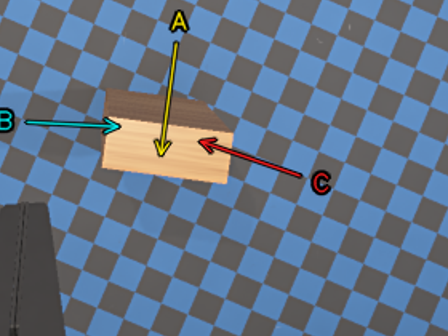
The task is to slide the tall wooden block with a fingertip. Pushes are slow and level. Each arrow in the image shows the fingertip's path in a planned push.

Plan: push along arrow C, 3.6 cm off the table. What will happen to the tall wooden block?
It slides along with almost no turn.

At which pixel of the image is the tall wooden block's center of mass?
(159, 130)

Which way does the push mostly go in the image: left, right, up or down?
left

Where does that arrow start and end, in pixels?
From (300, 175) to (201, 141)
